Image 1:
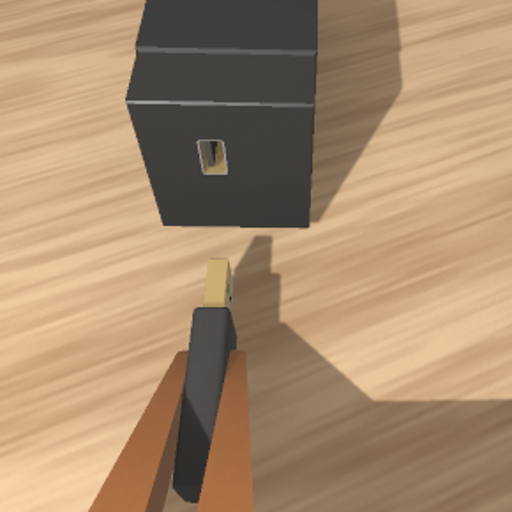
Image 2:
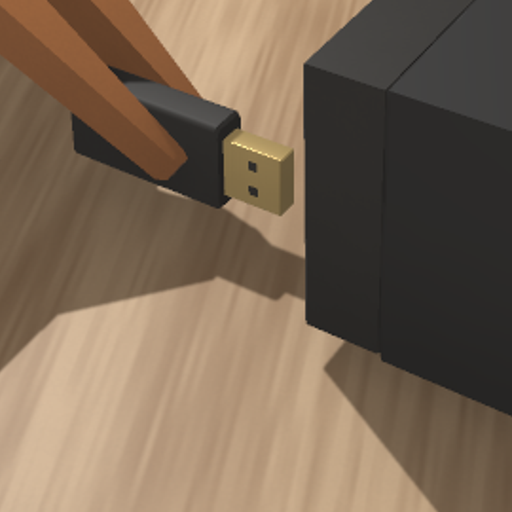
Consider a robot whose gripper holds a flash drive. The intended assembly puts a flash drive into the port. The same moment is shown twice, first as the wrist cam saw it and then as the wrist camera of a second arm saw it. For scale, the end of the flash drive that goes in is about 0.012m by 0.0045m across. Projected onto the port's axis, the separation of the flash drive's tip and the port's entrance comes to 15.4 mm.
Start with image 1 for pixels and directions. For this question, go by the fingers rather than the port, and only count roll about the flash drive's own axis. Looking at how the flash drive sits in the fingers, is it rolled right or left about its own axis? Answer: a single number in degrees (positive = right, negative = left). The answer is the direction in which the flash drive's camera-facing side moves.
0
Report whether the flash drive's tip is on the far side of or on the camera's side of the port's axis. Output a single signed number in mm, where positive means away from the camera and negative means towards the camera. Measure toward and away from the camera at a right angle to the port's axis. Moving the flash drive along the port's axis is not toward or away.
22.5
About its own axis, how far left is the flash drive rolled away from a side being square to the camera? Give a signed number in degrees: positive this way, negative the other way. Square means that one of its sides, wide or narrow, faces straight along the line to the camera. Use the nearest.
9
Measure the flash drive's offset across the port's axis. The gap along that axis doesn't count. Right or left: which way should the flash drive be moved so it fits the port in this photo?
left
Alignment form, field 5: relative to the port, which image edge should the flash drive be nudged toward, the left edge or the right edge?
Left edge
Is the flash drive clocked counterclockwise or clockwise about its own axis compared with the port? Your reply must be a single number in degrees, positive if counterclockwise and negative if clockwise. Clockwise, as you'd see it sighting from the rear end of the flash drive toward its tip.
2
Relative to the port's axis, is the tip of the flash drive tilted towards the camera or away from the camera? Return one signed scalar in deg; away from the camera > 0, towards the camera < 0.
0
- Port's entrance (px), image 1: (213, 157)
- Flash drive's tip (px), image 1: (221, 270)
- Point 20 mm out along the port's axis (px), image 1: (202, 241)
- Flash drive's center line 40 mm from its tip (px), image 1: (201, 467)
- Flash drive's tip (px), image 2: (288, 183)
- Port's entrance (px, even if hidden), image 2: (373, 96)
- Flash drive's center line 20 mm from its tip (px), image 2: (192, 147)
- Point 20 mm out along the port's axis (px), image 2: (267, 60)
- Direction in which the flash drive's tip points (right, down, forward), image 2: [0.84, 0.29, -0.45]
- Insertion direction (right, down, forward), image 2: [0.84, 0.29, -0.45]
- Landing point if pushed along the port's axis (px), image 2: (366, 212)
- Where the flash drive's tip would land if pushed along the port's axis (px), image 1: (227, 210)
